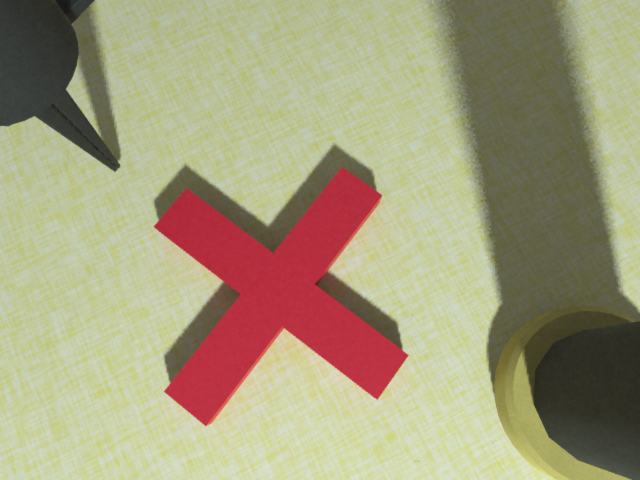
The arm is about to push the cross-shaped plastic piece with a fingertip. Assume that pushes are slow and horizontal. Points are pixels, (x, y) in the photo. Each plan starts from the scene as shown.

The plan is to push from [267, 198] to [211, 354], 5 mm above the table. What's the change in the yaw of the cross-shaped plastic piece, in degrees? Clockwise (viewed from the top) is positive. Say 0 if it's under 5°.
-41

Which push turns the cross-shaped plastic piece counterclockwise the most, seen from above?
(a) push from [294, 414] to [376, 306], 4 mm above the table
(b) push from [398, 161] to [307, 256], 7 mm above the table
(a)

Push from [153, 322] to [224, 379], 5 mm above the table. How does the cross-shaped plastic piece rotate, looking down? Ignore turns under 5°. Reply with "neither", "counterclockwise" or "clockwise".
counterclockwise

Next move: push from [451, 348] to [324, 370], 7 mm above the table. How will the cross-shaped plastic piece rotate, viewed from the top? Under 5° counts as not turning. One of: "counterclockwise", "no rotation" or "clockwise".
clockwise

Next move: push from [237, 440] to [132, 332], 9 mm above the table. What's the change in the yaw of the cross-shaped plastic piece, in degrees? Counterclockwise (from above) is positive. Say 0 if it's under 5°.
-36

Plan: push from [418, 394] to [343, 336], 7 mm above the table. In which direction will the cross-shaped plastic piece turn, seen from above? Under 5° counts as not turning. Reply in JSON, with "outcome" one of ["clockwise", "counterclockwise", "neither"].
{"outcome": "neither"}

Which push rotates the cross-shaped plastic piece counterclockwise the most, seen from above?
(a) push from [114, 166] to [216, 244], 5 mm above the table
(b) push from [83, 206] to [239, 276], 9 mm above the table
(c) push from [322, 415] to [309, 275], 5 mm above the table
(c)

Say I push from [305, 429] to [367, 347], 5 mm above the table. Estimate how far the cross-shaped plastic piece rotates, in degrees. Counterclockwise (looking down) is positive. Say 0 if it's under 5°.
13

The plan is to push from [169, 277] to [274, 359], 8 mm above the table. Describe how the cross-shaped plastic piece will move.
It slides, and turns counterclockwise by about 25° (seen from above).
